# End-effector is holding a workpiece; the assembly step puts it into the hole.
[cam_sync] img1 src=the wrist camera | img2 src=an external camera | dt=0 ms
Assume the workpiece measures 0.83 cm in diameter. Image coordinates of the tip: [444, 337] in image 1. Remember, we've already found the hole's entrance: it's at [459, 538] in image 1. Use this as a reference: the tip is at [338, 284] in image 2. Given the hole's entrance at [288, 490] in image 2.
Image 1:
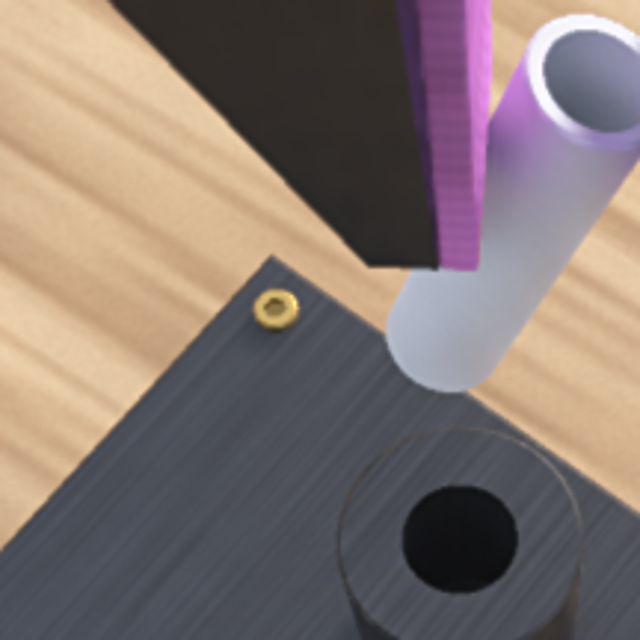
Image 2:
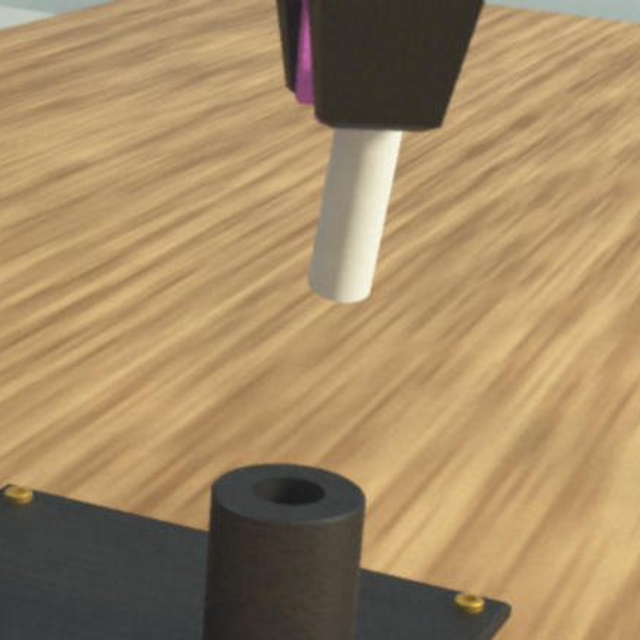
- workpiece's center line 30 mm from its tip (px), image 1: [587, 100]
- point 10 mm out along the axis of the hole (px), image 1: [455, 496]
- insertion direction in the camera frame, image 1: [-0.01, 0.31, 0.95]
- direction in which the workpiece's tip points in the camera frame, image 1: [-0.31, 0.30, 0.90]
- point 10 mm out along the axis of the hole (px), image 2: [294, 421]
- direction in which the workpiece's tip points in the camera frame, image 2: [-0.17, 0.78, 0.60]
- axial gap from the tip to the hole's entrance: 29.0 mm
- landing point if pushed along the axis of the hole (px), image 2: [321, 489]
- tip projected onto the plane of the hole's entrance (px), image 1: [459, 488]
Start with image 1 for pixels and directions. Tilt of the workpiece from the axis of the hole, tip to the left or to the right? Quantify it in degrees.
left, 17.4°
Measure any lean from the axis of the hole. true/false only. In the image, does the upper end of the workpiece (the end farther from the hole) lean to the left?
false
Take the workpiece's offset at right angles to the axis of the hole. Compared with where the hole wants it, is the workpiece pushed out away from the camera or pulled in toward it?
Pushed out
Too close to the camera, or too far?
Too far.
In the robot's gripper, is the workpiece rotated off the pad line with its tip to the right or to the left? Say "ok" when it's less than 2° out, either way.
left
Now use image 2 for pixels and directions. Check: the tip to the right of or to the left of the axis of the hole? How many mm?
right, 4.4 mm
